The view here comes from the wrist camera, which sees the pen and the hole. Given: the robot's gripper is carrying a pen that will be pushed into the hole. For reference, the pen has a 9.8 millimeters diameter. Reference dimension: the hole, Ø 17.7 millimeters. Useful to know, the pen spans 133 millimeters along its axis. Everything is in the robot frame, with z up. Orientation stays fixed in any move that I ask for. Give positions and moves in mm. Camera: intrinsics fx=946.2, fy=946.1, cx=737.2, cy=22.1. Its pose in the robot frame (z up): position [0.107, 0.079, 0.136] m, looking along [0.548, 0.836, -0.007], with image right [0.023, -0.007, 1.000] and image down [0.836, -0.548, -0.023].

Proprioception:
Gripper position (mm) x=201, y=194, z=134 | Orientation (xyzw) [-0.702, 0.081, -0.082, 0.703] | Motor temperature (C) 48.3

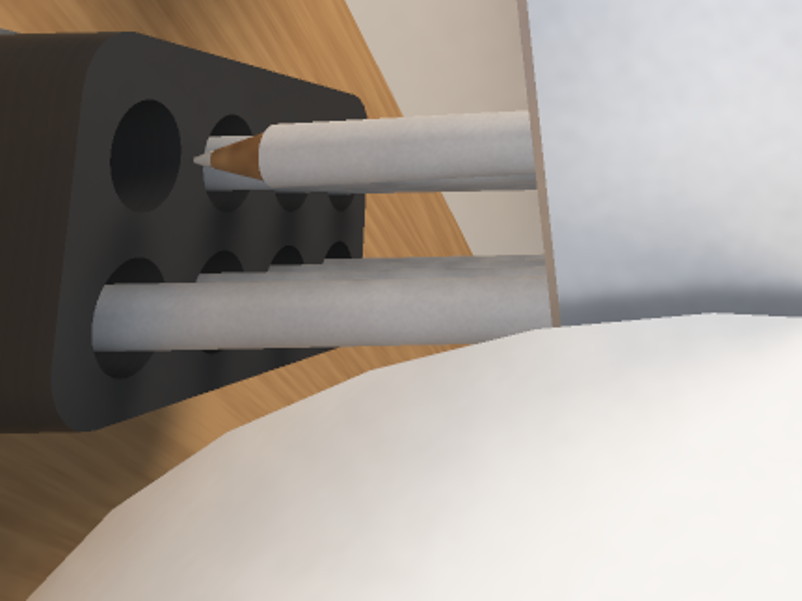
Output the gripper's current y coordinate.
194 mm
